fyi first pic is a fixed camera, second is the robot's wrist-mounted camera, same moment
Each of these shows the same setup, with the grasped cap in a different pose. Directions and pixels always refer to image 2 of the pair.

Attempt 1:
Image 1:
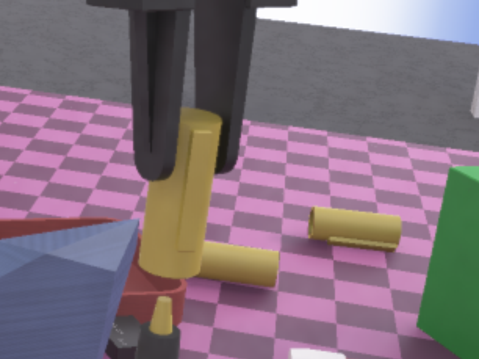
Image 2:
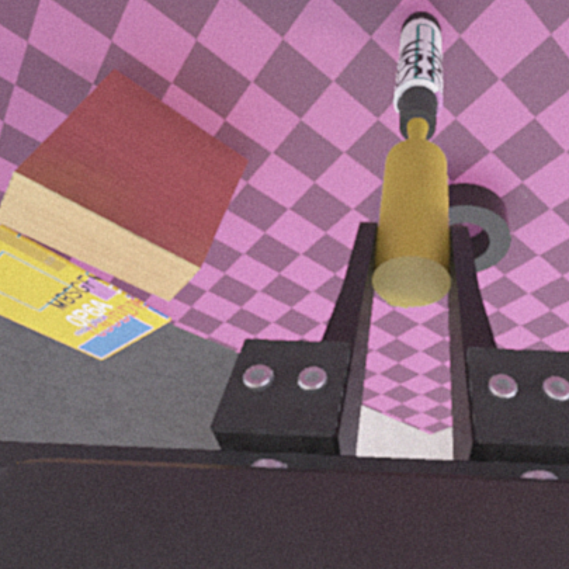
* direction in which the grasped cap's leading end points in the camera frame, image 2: [0.03, -0.76, 0.65]
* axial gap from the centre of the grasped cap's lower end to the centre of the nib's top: 10.5 mm

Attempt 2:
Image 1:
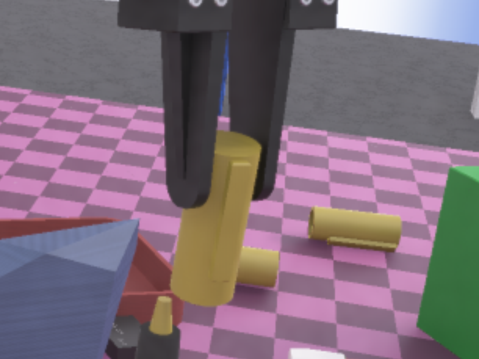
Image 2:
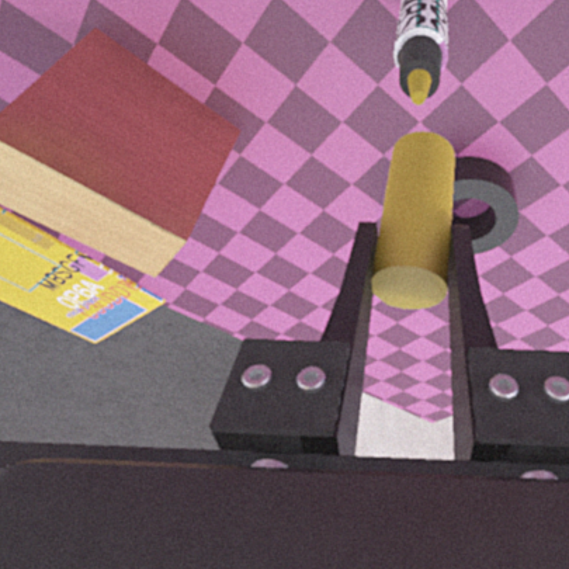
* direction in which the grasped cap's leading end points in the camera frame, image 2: [0.09, -0.82, 0.56]
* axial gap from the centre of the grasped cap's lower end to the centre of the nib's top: 8.2 mm

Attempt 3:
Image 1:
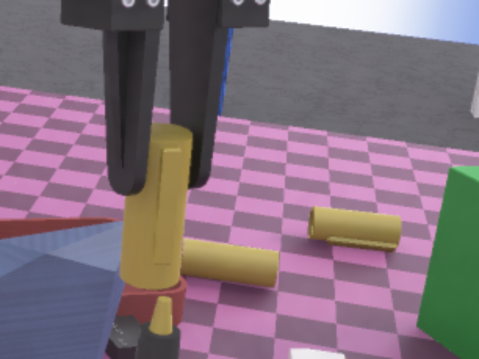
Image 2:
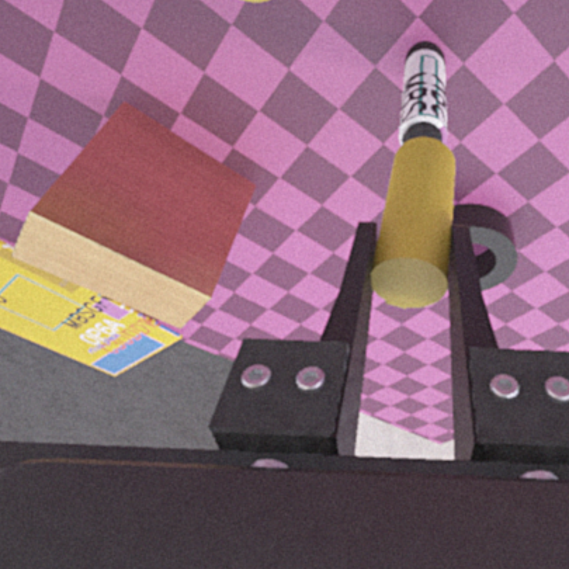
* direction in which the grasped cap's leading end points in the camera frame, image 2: [0.10, -0.77, 0.63]
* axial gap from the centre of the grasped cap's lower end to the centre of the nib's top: 3.2 mm

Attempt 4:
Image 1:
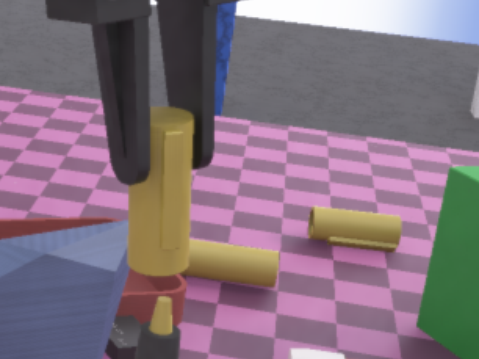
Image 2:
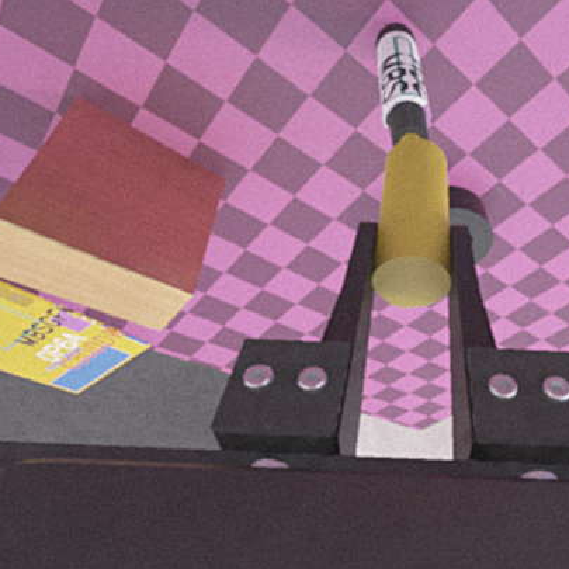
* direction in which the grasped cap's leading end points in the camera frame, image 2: [0.03, -0.76, 0.65]
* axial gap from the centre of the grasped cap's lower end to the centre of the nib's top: 9.4 mm

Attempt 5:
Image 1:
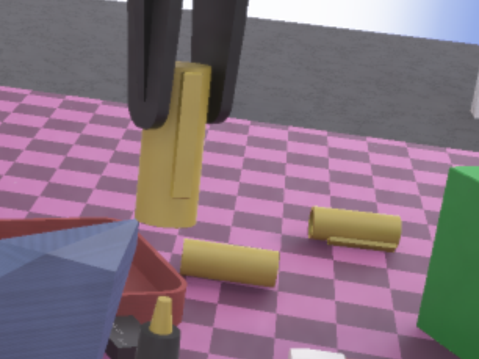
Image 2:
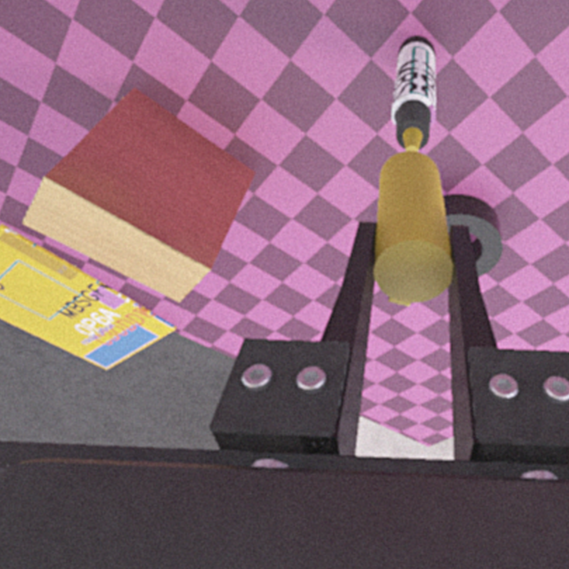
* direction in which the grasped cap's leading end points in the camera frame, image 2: [-0.02, -0.64, 0.77]
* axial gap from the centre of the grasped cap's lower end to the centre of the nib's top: 23.3 mm

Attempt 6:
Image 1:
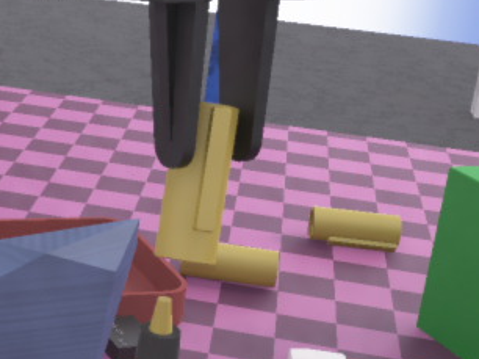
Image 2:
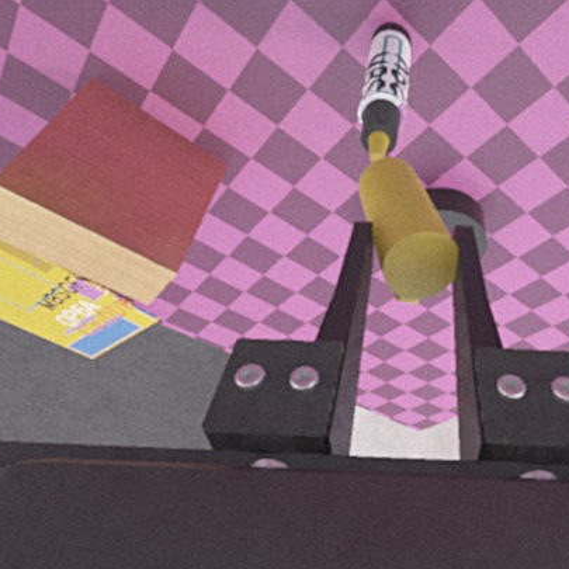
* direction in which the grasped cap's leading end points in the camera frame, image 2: [-0.20, -0.56, 0.80]
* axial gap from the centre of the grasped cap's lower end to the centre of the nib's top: 12.4 mm
